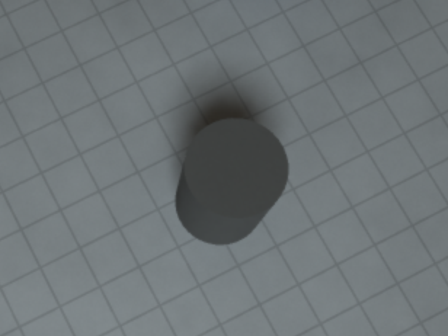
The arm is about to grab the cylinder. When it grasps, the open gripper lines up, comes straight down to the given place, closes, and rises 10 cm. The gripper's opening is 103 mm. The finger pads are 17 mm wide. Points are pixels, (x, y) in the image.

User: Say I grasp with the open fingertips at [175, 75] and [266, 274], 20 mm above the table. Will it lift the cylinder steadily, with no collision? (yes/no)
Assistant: yes
